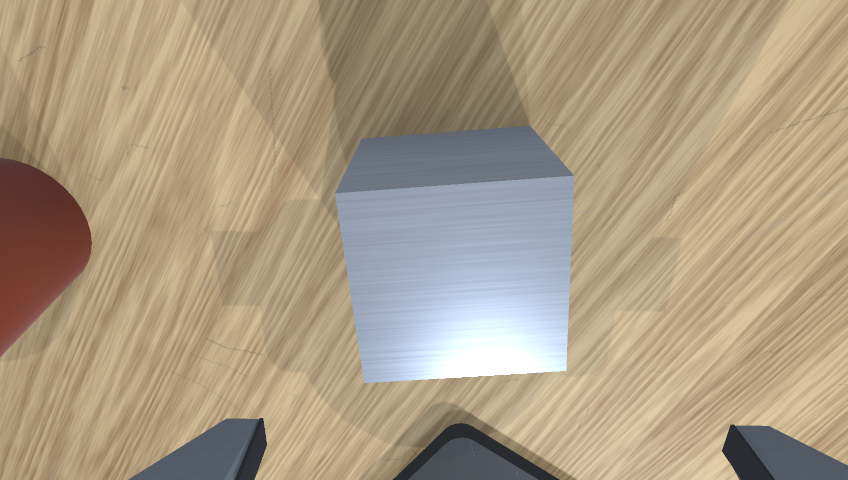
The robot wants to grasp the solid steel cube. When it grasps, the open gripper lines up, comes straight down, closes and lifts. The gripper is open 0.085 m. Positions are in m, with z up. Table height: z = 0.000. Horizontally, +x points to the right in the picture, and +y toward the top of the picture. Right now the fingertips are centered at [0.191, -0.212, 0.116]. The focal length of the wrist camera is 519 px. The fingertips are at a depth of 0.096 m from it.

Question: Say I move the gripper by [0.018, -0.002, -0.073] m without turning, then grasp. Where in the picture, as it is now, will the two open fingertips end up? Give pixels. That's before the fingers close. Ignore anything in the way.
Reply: [387, 262] and [657, 266]

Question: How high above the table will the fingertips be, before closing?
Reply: 0.043 m

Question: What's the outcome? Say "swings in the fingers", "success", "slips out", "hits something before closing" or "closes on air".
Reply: hits something before closing

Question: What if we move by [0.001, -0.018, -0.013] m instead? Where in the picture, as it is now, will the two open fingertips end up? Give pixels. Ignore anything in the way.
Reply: [297, 449] and [679, 454]
